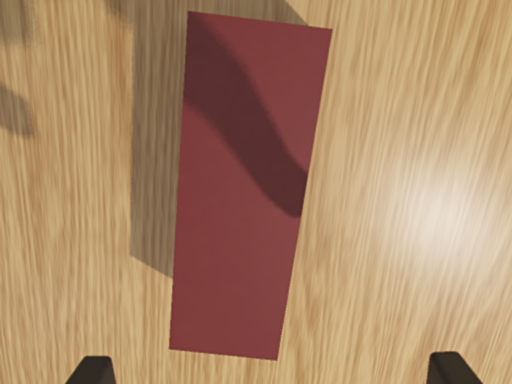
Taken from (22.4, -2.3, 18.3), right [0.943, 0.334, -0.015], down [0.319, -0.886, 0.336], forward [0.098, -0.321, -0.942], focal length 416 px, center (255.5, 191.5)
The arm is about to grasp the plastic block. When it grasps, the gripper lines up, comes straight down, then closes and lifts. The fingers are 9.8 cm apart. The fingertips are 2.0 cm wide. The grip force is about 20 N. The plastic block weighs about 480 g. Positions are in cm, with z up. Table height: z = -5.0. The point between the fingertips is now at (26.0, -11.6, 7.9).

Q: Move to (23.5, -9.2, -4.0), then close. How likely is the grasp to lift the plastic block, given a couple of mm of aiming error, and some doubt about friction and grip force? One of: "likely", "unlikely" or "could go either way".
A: likely
